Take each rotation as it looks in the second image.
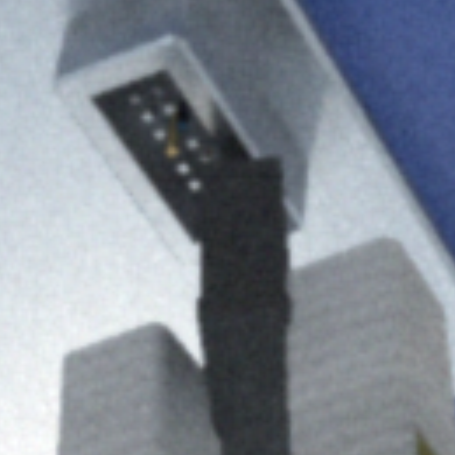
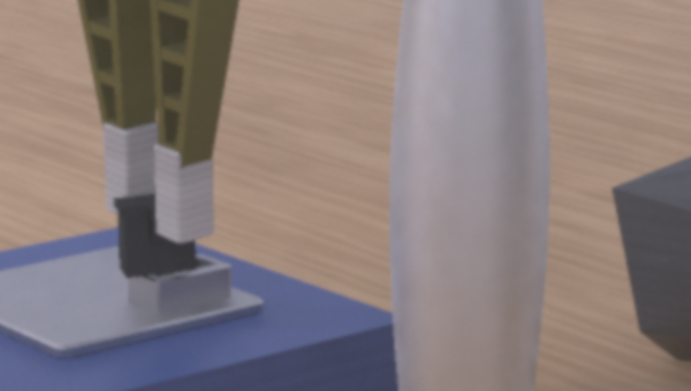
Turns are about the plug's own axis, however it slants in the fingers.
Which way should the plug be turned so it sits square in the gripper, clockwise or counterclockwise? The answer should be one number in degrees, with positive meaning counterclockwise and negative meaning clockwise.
23
